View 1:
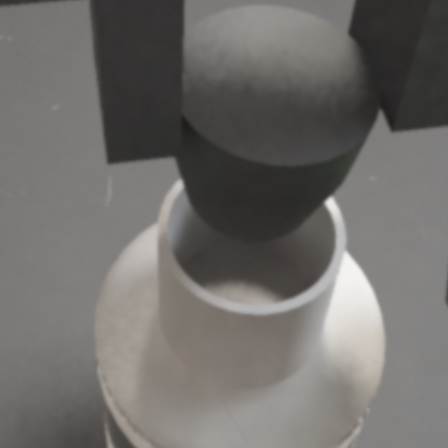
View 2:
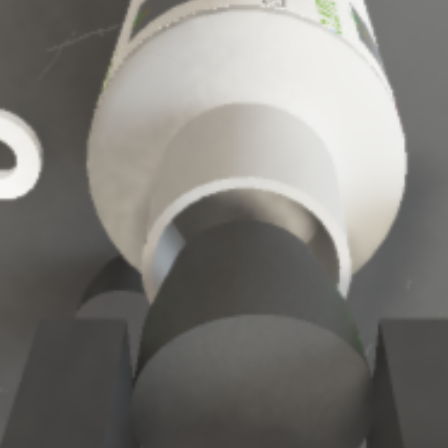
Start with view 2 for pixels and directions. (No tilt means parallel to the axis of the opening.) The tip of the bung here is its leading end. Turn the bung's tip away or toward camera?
away
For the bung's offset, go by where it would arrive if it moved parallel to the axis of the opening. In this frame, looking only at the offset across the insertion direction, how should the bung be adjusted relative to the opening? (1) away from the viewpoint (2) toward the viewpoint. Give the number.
1
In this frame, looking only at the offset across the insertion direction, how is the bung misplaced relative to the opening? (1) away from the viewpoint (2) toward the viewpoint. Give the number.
2
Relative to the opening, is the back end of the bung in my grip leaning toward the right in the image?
Yes
